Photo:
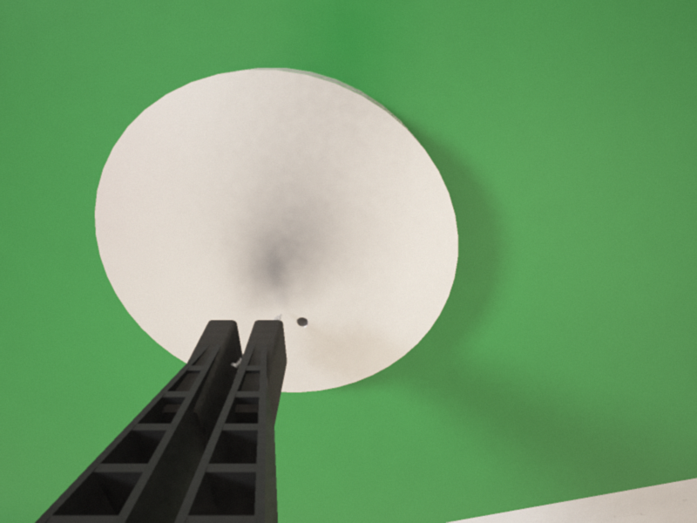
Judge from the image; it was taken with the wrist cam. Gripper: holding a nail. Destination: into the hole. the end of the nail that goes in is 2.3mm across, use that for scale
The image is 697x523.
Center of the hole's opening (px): x=302, y=322
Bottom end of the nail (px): x=282, y=313
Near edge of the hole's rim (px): x=303, y=318
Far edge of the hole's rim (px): x=301, y=326
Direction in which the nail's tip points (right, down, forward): [0.33, -0.44, 0.83]
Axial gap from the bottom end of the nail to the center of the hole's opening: 2.0 mm
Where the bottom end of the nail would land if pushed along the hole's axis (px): x=282, y=310
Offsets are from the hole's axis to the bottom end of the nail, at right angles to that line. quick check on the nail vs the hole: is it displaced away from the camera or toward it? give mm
toward the camera, 3.8 mm
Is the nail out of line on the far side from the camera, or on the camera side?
On the camera side, 3.8 mm.
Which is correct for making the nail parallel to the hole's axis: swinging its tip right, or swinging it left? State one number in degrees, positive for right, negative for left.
-18.8
